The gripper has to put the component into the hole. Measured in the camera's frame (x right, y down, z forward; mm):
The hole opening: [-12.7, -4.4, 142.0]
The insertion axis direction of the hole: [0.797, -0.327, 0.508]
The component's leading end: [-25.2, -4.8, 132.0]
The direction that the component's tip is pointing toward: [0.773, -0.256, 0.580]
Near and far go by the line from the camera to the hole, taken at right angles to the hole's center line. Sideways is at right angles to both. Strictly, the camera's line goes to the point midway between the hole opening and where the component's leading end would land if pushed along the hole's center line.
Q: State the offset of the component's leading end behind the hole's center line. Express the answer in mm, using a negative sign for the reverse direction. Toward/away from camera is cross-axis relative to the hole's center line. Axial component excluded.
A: -2.4
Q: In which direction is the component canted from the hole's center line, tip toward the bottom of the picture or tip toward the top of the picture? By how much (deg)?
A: Down, 4 degrees
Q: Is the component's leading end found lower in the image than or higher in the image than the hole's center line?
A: Higher
